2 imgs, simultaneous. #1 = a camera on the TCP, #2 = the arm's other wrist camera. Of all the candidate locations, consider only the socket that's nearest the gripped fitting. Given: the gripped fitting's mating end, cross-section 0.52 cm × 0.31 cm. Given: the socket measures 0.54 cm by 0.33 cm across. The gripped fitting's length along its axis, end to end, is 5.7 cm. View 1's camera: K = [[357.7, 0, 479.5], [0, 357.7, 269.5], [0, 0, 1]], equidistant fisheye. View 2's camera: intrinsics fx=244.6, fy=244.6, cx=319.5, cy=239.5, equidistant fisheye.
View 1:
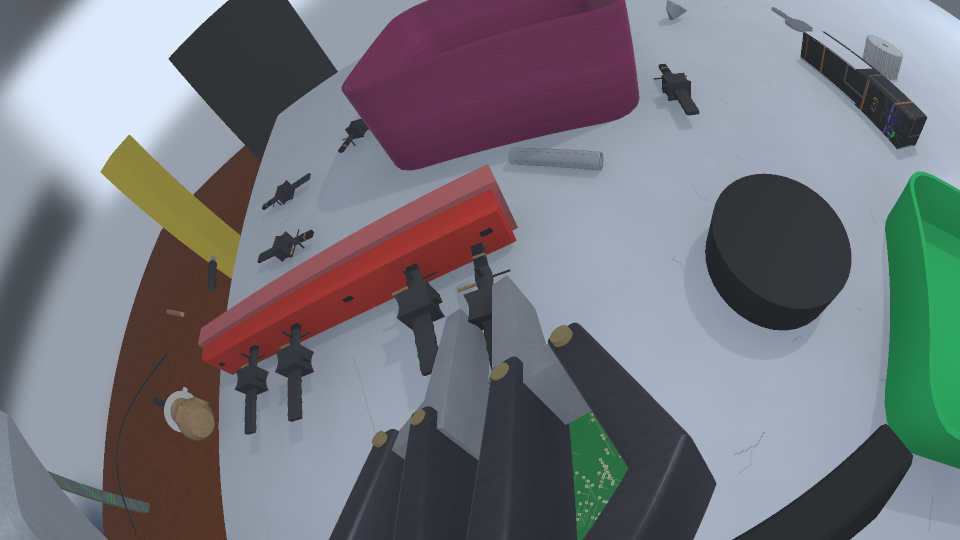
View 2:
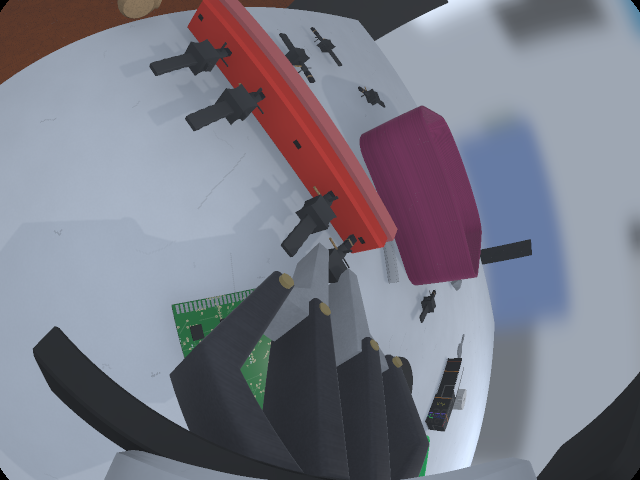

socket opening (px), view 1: (486, 232)
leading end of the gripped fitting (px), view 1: (477, 246)
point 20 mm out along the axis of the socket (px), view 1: (499, 268)
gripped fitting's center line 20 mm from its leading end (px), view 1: (486, 287)
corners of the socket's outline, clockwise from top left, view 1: (478, 232), (490, 227), (493, 232), (481, 237)
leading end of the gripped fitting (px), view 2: (353, 237)
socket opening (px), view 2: (361, 240)
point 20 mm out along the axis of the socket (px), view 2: (350, 262)
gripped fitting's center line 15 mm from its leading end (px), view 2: (341, 251)
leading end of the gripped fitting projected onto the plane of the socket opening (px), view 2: (355, 234)
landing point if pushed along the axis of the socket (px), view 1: (475, 240)

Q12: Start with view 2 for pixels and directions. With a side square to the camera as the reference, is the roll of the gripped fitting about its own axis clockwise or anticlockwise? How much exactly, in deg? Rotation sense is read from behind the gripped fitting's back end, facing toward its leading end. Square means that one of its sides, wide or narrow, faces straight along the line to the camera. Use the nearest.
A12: Unclear from this view: probably between 45.0° clockwise and 4.0° clockwise. A closer look or another angle would help.

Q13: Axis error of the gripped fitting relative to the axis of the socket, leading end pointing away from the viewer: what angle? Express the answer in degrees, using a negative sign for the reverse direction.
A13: 0.3

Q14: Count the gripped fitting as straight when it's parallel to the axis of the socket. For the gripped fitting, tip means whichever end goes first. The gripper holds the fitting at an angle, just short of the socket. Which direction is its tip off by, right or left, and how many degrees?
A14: Right, 8.3 degrees

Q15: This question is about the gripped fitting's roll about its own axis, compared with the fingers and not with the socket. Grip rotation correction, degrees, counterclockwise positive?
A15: +11.3°

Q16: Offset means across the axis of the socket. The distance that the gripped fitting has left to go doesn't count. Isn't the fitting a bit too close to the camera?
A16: Yes

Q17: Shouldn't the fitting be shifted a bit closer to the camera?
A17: No

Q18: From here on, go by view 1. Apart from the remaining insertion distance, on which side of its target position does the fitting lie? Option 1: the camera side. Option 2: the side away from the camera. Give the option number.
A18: 2
